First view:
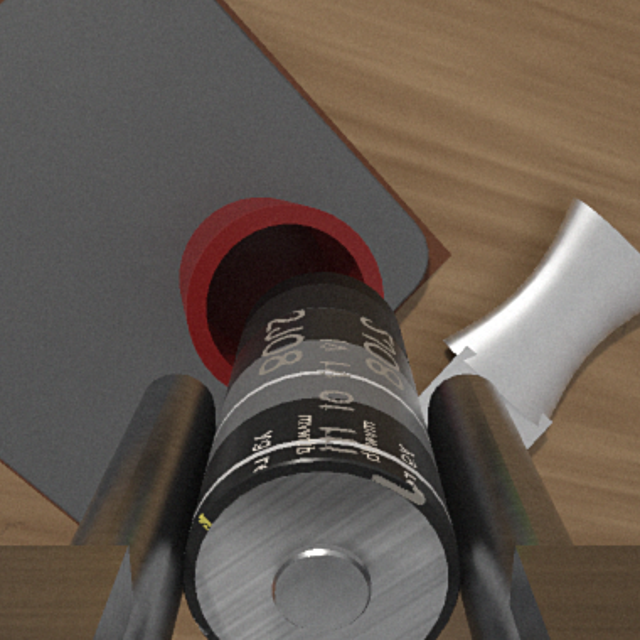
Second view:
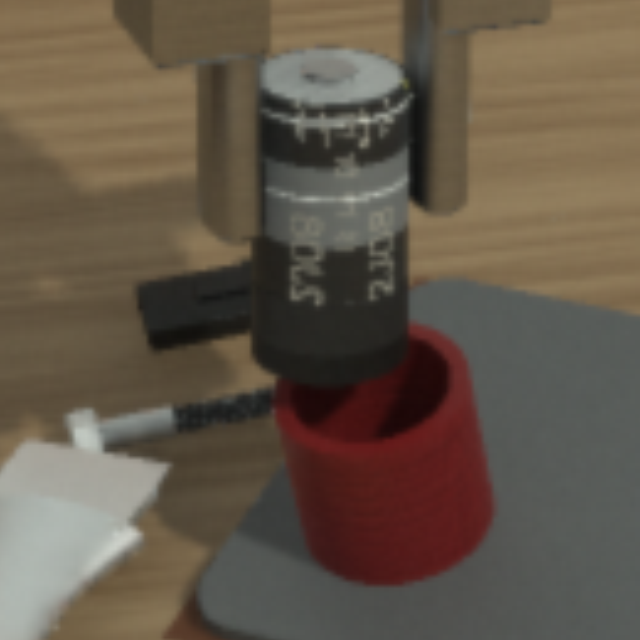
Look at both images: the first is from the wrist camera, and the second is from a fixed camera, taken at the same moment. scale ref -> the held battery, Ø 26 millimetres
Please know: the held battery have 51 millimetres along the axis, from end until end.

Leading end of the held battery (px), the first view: [321, 347]
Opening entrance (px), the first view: [288, 305]
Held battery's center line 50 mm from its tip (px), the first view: [321, 582]
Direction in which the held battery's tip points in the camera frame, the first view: [0.00, -0.28, 0.96]
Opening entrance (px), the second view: [371, 386]
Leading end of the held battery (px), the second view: [329, 352]
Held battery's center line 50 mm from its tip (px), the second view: [329, 75]
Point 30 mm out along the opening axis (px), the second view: [341, 250]
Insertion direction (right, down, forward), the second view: [0.09, 0.77, 0.63]
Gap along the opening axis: 5.0 mm
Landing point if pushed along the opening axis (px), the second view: [334, 374]
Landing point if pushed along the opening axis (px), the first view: [314, 339]
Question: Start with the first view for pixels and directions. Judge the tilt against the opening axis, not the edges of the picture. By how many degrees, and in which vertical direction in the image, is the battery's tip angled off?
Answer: 11° up
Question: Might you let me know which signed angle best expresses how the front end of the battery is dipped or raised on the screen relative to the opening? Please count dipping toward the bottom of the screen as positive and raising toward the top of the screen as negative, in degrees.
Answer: -11°
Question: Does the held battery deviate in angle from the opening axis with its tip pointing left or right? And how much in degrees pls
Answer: Right, 13°
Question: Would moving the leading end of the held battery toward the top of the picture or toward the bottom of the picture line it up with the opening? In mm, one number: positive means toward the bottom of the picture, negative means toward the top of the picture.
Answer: -6.1
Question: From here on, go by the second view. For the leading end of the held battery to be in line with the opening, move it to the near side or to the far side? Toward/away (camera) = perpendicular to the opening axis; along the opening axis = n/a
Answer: Near side
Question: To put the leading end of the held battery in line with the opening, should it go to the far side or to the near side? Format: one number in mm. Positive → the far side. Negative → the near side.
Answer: -5.1
